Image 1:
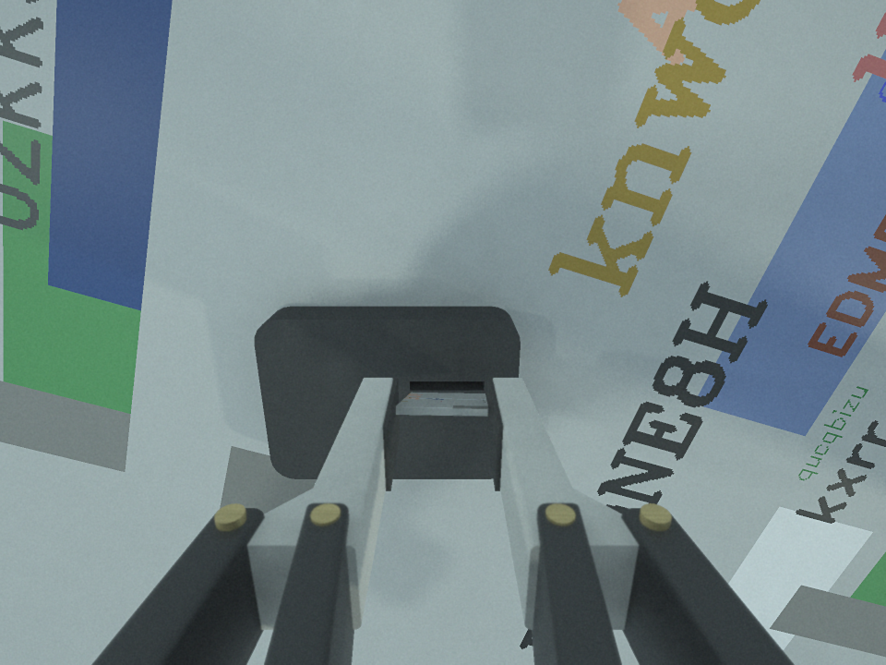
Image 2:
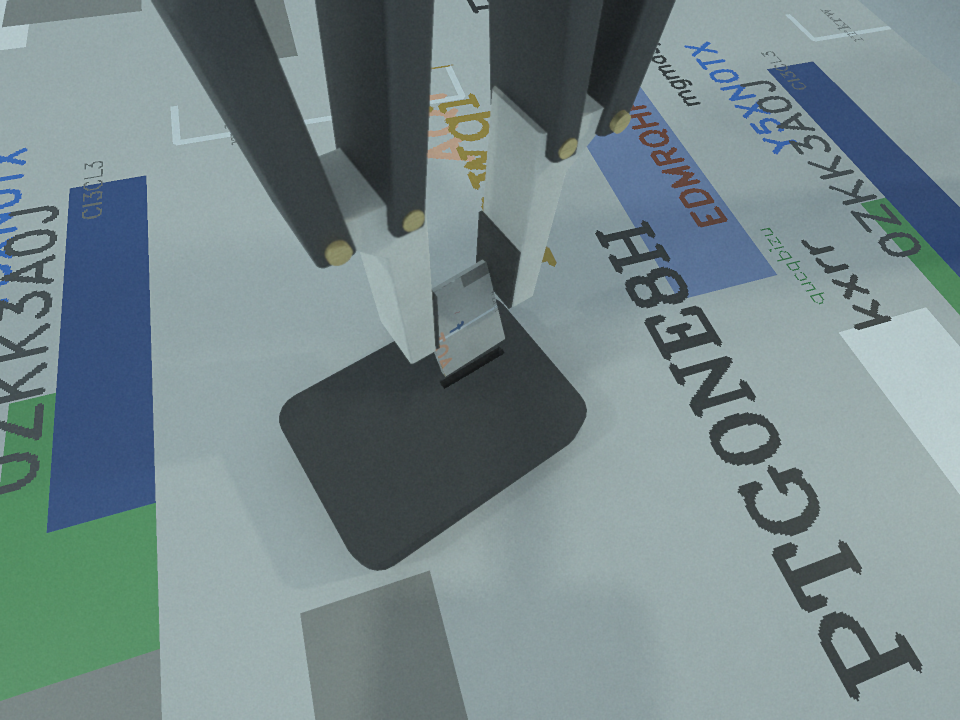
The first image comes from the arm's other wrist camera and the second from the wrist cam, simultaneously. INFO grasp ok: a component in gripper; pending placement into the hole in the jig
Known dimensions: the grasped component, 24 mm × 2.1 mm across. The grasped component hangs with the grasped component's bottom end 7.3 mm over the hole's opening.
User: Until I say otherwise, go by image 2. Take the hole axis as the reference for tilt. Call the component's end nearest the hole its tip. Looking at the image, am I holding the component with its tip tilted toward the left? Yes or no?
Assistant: No

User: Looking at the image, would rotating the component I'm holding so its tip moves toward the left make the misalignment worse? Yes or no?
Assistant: No

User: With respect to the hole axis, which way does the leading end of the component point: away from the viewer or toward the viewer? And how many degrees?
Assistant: toward, 14°

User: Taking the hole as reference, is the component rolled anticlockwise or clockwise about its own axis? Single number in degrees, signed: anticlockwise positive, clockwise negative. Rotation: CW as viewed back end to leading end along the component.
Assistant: 0
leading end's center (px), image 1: x=447, y=396
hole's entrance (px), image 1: x=446, y=386
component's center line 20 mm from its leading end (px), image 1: x=444, y=404
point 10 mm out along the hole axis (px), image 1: x=447, y=400
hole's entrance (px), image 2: x=472, y=366
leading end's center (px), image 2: x=474, y=356
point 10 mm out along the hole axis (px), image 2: x=473, y=352
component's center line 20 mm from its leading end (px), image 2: x=460, y=311
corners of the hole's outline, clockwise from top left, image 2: x=439, y=381, x=499, y=346, x=504, y=352, x=444, y=388
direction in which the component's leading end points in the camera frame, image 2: [0.21, 0.67, 0.71]
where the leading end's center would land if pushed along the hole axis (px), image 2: x=473, y=366
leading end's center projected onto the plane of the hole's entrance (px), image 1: x=447, y=386

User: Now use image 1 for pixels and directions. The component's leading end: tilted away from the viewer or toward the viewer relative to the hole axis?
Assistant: away

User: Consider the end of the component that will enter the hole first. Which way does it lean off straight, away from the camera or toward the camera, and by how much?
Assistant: Away from the camera, 20°

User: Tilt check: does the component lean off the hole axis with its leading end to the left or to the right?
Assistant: right
